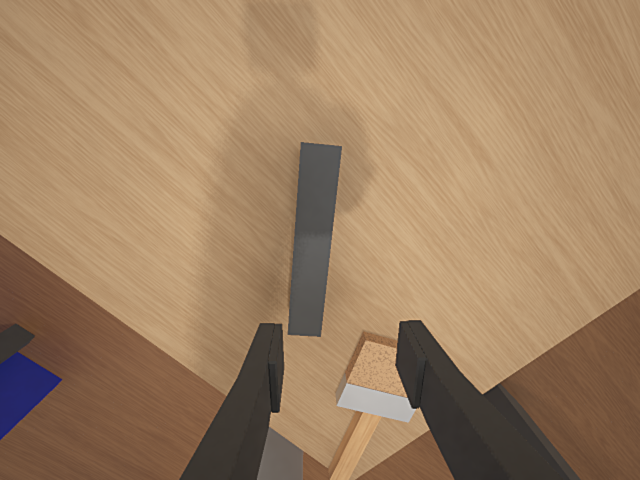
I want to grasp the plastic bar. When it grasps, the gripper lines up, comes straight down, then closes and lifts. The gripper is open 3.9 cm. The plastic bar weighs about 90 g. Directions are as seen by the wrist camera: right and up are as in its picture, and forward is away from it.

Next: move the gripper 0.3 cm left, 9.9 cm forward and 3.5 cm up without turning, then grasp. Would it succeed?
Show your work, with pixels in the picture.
Open fingertips: (297, 241) and (355, 241)
Their height above the table: 2.2 cm
Way in: a finger hits the plastic bar at (294, 258).
Answer: No
